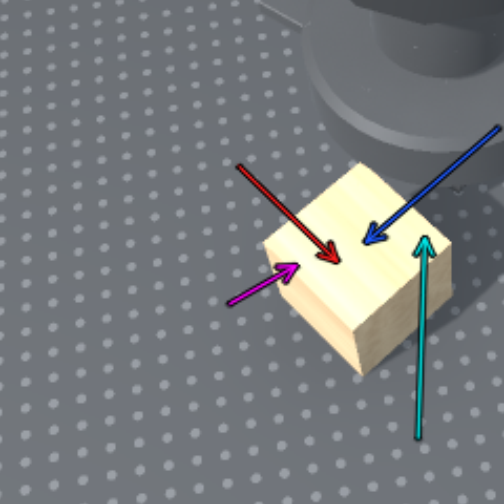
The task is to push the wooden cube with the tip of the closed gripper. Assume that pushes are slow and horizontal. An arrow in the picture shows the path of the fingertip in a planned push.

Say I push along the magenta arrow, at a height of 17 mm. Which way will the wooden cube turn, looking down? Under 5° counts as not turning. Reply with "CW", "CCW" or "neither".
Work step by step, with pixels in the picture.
The push goes from [229, 303] to [295, 265].
In the picture, it goes mostly right.
The center of mass is at [362, 270].
The push's line passes above the center of mass.
Pushing right, above the center of mass, turns it clockwise.
Answer: CW
